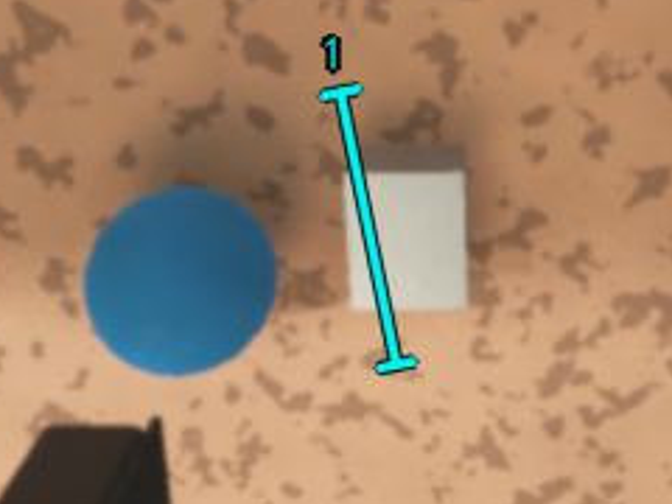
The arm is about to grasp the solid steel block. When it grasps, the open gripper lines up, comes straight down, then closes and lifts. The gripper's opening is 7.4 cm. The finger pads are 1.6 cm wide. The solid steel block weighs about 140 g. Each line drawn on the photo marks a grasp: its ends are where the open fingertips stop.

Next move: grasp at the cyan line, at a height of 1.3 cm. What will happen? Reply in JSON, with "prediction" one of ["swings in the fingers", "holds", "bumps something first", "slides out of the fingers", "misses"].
{"prediction": "holds"}
